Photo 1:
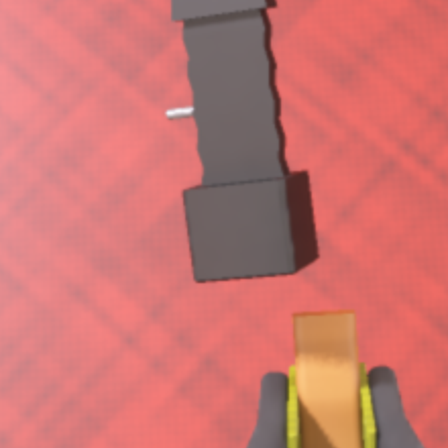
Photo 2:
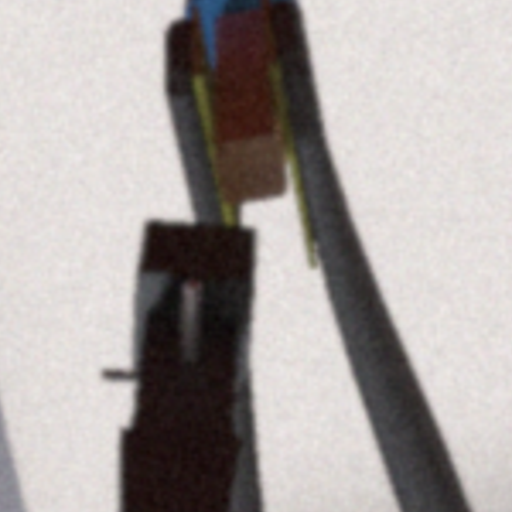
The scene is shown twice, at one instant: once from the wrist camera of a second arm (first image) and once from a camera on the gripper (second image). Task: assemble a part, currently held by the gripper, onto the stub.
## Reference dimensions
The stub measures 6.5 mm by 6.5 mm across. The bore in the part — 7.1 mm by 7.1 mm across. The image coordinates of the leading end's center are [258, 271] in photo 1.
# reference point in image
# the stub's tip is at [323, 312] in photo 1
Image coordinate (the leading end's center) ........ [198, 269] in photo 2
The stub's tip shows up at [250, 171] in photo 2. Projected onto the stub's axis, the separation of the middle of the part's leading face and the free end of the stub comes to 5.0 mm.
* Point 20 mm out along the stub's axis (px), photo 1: [311, 122]
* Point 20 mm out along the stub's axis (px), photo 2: [255, 272]
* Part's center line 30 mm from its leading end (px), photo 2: [177, 486]
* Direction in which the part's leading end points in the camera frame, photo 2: [0.05, -0.39, 0.92]
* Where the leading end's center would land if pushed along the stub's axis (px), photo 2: [198, 244]
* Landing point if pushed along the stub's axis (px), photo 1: [261, 321]
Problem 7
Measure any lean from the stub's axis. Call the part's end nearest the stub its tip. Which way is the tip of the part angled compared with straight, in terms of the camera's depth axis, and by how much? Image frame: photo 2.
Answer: Toward the camera, 5°
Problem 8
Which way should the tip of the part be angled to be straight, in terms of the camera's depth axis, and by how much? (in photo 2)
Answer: Away from the camera, 5°
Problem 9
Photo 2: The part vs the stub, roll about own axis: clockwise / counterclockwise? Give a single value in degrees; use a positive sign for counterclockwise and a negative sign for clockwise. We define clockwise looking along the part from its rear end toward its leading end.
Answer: -14
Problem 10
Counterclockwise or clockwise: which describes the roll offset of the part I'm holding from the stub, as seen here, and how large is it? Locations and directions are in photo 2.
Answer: Clockwise, 14°.
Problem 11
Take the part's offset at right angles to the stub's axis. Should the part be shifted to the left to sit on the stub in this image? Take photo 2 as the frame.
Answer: No
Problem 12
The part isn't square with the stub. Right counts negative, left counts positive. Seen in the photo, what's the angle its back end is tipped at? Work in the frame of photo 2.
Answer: 3°
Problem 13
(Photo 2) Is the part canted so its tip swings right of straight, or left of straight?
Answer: Right
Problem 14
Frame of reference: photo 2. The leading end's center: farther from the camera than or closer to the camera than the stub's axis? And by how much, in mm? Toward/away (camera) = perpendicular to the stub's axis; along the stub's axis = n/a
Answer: Farther, 7.6 mm
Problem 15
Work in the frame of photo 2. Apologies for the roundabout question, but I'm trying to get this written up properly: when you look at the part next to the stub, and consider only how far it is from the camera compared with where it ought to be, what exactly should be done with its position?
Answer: Move it closer to the camera
